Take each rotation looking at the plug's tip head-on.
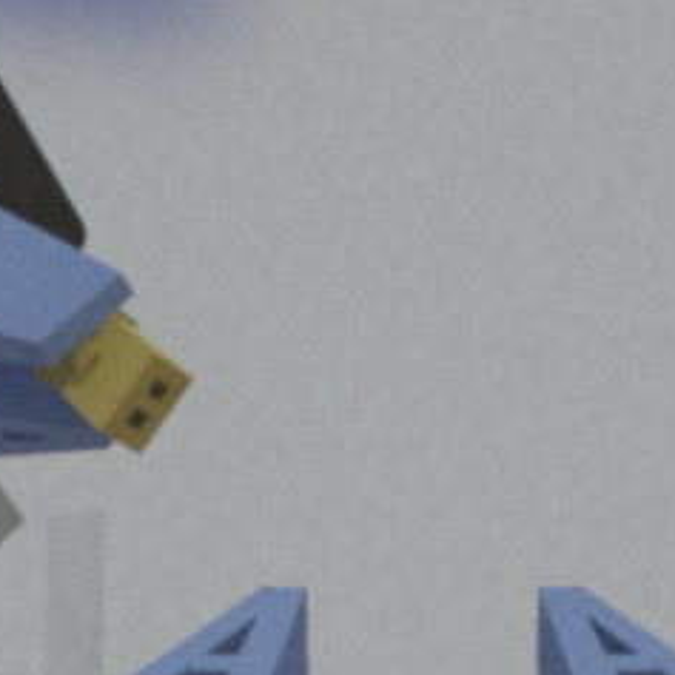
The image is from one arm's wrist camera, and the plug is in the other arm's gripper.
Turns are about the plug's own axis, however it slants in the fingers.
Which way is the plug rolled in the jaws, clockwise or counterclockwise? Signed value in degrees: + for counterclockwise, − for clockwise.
24
